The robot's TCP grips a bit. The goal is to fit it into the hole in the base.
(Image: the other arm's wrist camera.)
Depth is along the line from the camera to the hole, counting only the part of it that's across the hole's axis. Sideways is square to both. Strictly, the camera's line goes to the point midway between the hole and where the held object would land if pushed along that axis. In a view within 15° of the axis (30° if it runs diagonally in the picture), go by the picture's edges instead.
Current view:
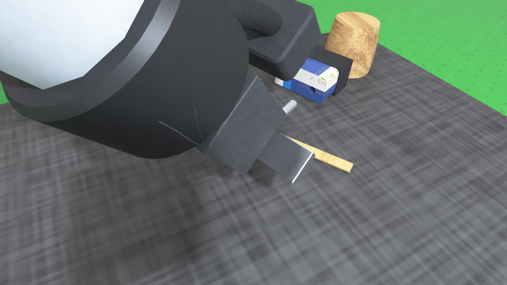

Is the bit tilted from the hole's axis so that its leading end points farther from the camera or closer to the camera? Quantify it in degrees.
Farther, 3°
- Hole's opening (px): [311, 90]
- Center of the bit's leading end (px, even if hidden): [293, 103]
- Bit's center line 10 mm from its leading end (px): [287, 109]
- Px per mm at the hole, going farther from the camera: 0.9
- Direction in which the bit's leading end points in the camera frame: [0.58, -0.52, 0.62]
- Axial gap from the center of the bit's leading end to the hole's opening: 25.9 mm
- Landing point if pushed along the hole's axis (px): [311, 89]
